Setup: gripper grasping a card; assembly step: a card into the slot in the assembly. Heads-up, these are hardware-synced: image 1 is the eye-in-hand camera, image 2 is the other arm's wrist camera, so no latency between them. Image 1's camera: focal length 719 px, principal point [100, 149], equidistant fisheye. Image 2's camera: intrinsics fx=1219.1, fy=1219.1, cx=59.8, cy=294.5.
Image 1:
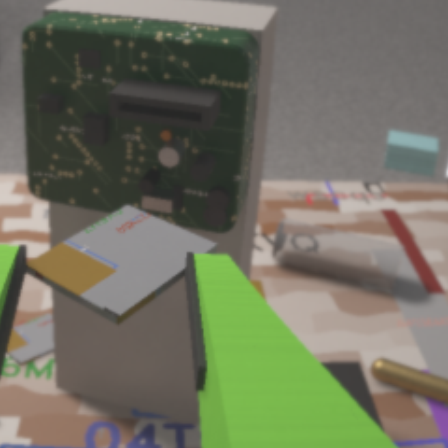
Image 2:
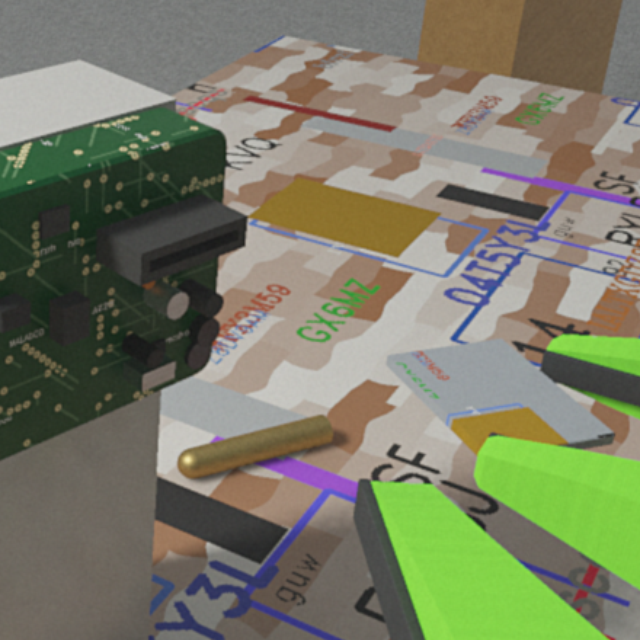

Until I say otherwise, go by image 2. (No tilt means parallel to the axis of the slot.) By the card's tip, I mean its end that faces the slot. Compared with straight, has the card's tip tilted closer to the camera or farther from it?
Farther from the camera.
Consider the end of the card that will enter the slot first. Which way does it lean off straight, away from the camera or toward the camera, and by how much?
Away from the camera, 16.8°
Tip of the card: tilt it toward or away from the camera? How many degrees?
Toward, 16.8°
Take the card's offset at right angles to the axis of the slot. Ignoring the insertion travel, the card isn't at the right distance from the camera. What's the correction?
Bring it closer to the camera.
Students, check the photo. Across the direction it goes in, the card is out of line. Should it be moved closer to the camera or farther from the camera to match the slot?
Closer
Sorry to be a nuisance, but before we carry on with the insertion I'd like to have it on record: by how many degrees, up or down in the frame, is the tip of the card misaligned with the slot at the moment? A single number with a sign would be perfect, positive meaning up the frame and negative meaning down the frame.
+11.9°
